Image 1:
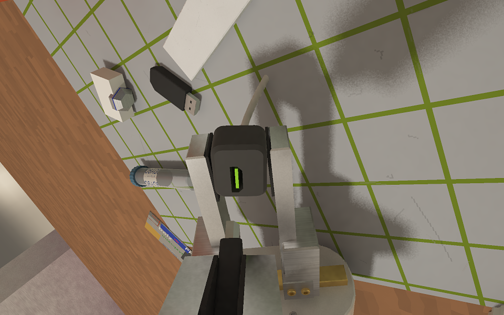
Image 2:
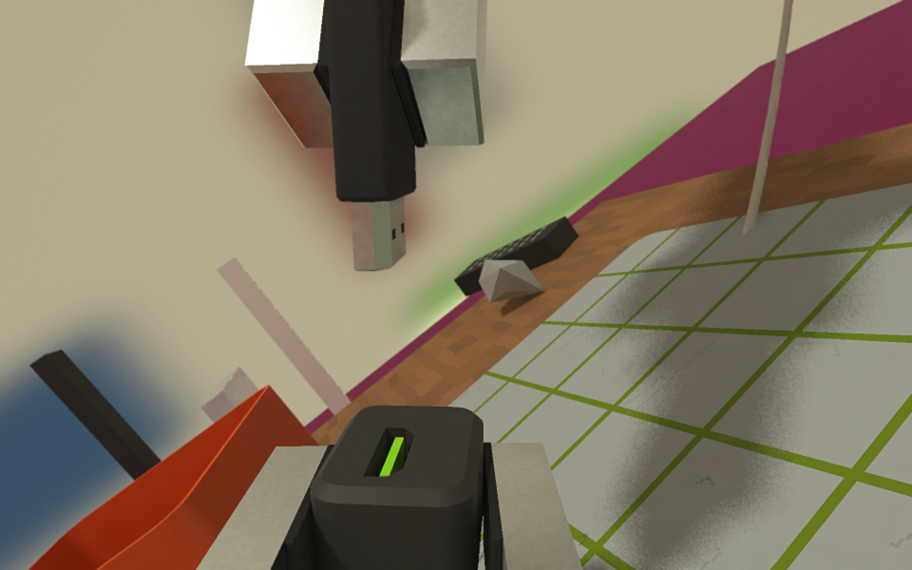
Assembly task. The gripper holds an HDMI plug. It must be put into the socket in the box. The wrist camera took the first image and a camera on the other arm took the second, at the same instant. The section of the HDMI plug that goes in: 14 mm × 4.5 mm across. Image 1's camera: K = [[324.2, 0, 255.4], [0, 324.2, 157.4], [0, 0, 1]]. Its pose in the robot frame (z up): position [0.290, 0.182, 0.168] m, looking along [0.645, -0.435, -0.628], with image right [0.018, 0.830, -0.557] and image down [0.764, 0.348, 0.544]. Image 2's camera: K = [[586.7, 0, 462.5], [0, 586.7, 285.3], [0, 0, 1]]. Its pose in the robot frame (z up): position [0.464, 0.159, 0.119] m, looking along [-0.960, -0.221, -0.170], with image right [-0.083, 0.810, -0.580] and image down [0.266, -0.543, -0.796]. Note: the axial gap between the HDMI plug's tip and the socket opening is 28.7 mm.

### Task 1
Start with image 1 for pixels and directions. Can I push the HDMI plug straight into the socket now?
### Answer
Yes. It's lined up and straight, so push it straight in.
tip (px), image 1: [233, 233]
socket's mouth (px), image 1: [236, 179]
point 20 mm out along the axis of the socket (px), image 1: [234, 215]
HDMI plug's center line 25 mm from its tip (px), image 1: [230, 300]
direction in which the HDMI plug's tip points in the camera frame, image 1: [-0.01, -0.61, 0.79]
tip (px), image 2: [383, 261]
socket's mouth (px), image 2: [392, 450]
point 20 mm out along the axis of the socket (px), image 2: [386, 322]
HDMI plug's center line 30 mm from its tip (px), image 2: [373, 29]
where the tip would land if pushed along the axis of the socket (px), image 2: [392, 450]
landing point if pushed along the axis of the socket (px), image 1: [236, 179]
